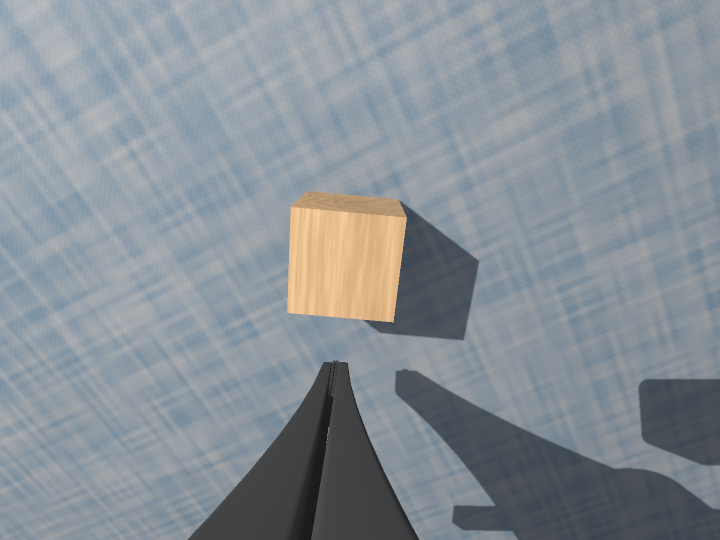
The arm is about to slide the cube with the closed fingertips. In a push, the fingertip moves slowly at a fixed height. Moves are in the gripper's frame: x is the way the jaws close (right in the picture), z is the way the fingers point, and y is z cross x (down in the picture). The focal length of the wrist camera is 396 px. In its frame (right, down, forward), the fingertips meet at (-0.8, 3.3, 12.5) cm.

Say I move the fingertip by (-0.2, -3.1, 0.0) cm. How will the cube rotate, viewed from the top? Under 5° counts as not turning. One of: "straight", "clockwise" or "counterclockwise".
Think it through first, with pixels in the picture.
The push goes from (336, 375) to (324, 283).
In the picture, it goes mostly up.
The center of mass is at (347, 251). Projected to the push's height, it's at (345, 262).
The push's line passes left of the center of mass.
Pushing up, left of the center of mass, turns it clockwise.
Answer: clockwise

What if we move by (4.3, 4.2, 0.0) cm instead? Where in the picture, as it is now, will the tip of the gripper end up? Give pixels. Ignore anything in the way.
(462, 479)

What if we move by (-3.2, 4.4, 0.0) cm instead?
(247, 481)

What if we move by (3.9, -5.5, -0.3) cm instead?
(478, 201)

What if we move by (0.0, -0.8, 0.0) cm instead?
(335, 352)

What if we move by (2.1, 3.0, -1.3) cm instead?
(403, 481)

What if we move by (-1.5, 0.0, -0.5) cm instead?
(286, 383)

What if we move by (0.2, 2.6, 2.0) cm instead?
(347, 403)

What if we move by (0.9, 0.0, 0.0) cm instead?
(364, 376)
